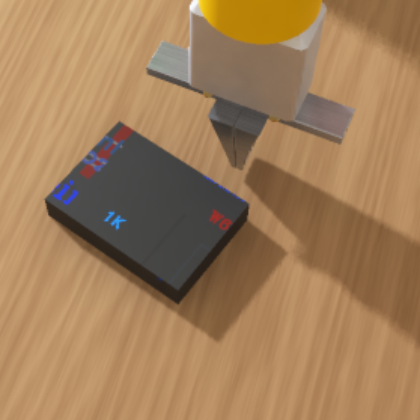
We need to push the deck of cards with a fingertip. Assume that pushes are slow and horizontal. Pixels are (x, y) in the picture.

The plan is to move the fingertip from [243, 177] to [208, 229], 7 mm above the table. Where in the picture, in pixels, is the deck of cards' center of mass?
[147, 209]

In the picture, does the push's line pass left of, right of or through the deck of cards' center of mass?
Right of it

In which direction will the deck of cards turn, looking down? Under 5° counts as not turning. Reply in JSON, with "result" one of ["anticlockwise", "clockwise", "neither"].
{"result": "clockwise"}
